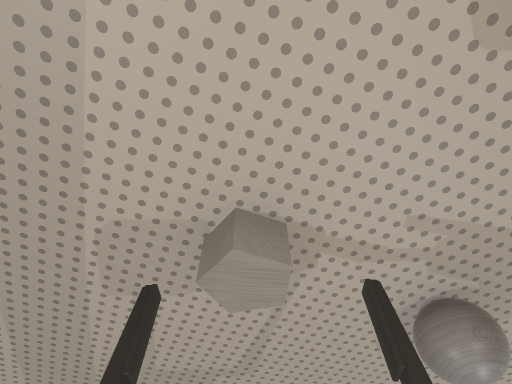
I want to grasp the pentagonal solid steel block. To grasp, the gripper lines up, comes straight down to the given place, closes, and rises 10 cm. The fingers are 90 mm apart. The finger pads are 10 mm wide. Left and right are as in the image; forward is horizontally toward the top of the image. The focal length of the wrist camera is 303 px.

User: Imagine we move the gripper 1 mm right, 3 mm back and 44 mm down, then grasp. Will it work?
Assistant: No

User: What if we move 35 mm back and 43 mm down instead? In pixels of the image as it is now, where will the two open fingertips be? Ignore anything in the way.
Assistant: (187, 269) and (330, 265)

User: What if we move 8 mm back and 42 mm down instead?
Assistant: (180, 238) and (338, 234)

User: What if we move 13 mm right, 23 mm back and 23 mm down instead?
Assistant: (201, 281) and (365, 277)
